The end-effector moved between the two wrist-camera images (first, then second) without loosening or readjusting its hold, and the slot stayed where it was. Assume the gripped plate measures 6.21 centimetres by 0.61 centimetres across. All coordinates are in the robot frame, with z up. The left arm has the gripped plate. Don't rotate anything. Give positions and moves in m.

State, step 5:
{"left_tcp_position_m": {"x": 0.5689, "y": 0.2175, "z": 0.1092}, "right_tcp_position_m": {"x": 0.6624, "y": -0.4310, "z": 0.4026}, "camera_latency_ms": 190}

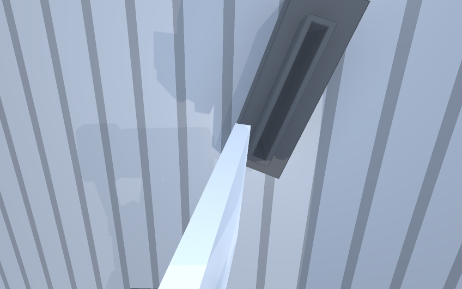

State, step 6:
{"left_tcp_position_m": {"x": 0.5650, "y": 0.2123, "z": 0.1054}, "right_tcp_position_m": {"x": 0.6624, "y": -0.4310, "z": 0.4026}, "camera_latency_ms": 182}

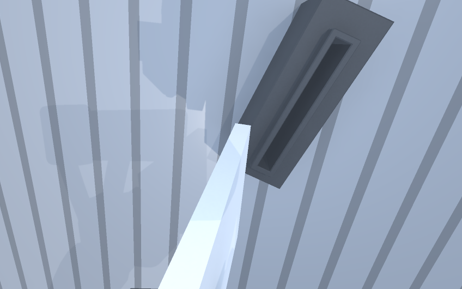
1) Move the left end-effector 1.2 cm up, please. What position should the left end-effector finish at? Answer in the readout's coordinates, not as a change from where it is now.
{"x": 0.5650, "y": 0.2123, "z": 0.1174}
